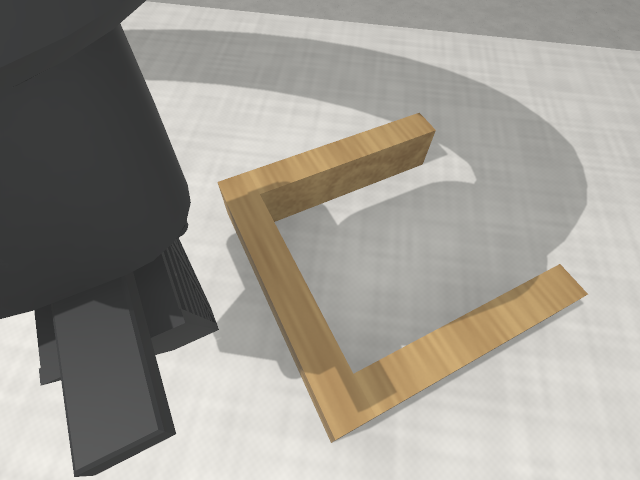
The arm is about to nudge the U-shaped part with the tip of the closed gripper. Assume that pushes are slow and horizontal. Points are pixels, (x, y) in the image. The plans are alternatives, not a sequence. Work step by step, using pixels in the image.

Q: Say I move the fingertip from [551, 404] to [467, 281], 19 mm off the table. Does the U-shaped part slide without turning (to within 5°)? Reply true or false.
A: Center of mass: [357, 260]
Looking along the push, its line passes 37 mm right of the center of mass.
Pushing on the right turns it counterclockwise.
Answer: false

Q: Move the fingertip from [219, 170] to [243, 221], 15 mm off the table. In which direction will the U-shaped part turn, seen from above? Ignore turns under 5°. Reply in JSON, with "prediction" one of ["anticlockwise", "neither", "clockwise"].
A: Center of mass: [357, 260]
Looking along the push, its line passes 39 mm right of the center of mass.
Pushing on the right turns it counterclockwise.
Answer: {"prediction": "anticlockwise"}

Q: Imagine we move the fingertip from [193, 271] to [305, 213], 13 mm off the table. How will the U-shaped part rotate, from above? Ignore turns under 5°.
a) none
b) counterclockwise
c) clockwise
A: Center of mass: [357, 260]
Looking along the push, its line passes 34 mm left of the center of mass.
Pushing on the left turns it clockwise.
Answer: c
